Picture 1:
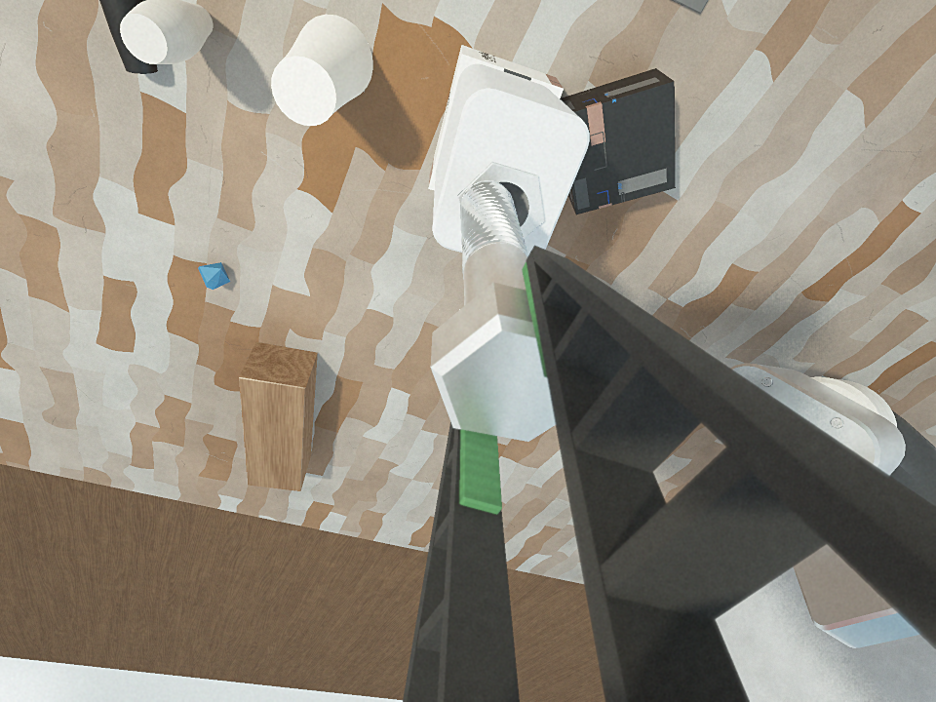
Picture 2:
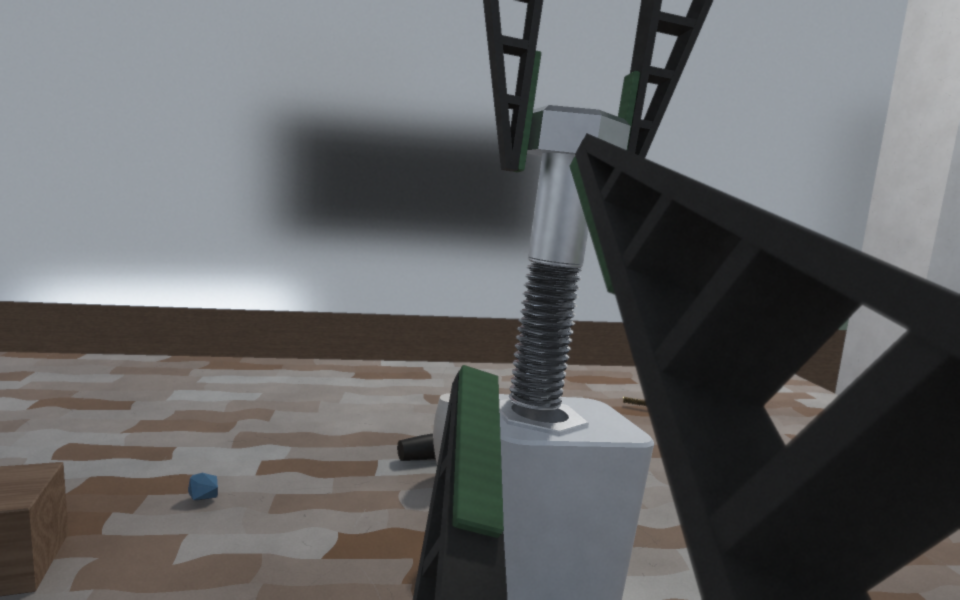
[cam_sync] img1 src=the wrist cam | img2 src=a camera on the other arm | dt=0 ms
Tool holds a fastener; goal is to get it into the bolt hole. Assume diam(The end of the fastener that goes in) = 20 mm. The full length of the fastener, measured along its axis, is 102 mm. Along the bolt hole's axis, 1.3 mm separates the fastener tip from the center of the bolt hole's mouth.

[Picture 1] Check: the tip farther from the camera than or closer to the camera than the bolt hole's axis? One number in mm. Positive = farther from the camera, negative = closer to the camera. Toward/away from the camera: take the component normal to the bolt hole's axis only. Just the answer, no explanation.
-3.3
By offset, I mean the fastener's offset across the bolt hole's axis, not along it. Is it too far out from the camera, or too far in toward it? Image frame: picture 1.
Too far in toward the camera, 3.3 mm.
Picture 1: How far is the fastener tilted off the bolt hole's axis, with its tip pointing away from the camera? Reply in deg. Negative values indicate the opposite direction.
-1
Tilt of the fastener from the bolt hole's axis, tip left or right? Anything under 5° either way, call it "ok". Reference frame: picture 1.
ok
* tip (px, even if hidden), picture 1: [486, 205]
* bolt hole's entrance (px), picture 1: [502, 209]
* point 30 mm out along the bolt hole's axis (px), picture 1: [510, 242]
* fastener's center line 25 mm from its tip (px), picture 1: [491, 234]
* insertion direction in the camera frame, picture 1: [-0.04, -0.59, 0.80]
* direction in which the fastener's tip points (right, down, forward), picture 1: [-0.03, -0.61, 0.79]
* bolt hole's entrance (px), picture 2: [540, 411]
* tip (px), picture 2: [534, 402]
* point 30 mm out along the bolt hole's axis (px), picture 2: [554, 329]
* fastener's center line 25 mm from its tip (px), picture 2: [544, 335]
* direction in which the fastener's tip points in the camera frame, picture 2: [-0.13, 0.98, 0.17]
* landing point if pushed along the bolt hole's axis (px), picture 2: [533, 405]
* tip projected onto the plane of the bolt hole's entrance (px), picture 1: [486, 204]
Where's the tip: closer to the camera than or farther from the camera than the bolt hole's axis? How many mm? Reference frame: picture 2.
5.8 mm farther
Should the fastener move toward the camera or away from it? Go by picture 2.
toward
